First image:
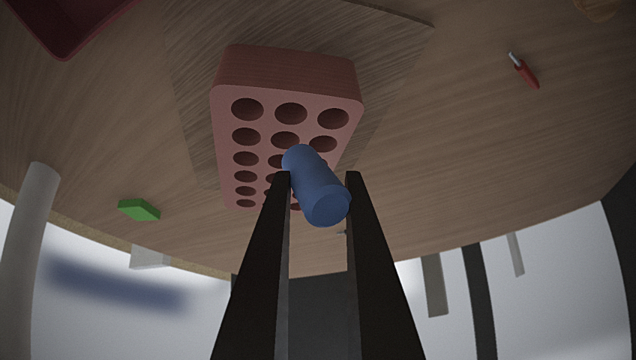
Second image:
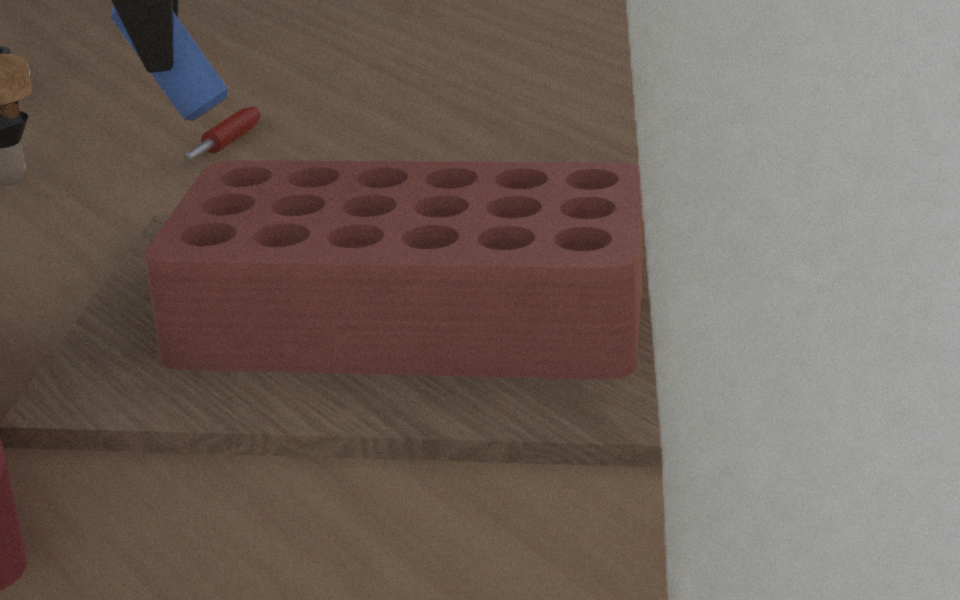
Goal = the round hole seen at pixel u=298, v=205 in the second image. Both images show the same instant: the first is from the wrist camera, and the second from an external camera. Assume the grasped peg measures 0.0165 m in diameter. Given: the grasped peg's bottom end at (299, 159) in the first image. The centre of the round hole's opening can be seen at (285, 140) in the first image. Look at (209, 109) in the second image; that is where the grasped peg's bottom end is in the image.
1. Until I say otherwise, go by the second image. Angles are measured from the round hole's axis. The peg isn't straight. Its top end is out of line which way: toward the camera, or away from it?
away
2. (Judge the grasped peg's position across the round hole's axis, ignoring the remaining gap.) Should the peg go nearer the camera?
Yes
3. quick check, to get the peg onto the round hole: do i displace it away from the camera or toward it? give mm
toward the camera, 10.6 mm
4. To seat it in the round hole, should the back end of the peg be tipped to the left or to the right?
right
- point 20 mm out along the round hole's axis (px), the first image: (284, 170)
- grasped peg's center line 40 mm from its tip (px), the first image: (329, 208)
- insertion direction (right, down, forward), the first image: [-0.04, -0.87, 0.50]
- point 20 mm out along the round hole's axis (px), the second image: (292, 144)
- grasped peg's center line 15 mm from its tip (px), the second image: (180, 68)
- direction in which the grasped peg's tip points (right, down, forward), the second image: [0.56, 0.81, 0.17]
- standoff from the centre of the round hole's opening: 30.0 mm
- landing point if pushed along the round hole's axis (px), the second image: (221, 199)
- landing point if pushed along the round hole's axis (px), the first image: (298, 110)
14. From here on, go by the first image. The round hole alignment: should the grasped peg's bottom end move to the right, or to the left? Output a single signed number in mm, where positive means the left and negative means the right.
7.0
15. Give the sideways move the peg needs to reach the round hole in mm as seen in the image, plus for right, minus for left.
-7.0 mm
